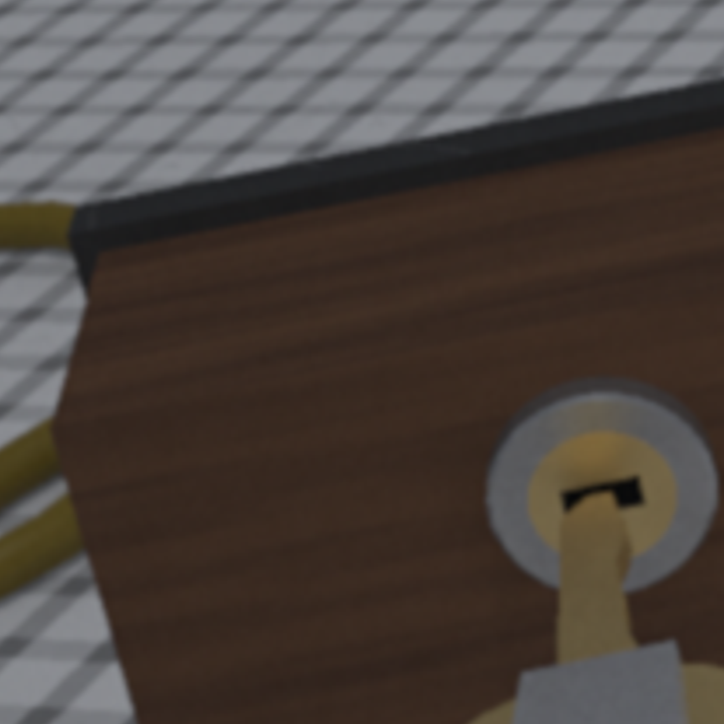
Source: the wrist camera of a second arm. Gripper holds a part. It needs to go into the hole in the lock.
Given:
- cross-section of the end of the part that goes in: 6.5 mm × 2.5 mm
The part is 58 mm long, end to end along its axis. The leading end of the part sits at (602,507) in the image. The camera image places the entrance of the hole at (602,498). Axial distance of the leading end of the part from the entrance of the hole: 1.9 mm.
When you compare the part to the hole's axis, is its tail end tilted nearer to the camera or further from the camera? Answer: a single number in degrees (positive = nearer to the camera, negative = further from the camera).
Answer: 0

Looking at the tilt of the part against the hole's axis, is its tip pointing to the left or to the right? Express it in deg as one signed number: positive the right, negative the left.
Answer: 0

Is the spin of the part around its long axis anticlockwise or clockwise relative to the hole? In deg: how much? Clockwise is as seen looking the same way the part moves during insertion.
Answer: 0 deg

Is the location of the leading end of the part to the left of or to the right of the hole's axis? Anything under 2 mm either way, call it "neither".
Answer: neither
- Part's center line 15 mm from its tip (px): (602,594)
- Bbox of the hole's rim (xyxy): [559, 475, 645, 520]
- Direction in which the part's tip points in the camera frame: [-0.17, -0.34, 0.93]
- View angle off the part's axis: 28 deg
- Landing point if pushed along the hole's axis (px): (602,496)
